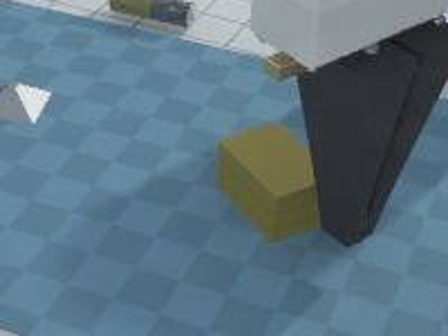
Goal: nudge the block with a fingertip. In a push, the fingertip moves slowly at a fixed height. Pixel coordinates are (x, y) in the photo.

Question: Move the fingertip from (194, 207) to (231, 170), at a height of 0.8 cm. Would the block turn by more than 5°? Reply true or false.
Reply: true
